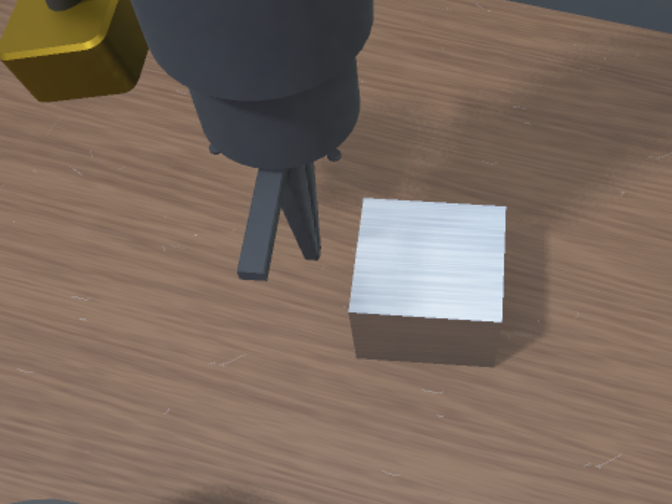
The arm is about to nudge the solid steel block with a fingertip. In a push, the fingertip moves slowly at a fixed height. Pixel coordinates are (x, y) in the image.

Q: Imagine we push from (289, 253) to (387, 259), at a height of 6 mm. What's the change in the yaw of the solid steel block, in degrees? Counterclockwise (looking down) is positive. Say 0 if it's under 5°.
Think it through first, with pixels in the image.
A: In the image, it goes mostly right.
The center of mass is at (429, 283). Projected to the push's height, it's at (429, 302).
The push's line passes above the center of mass.
Pushing right, above the center of mass, turns it clockwise.
Answer: -9
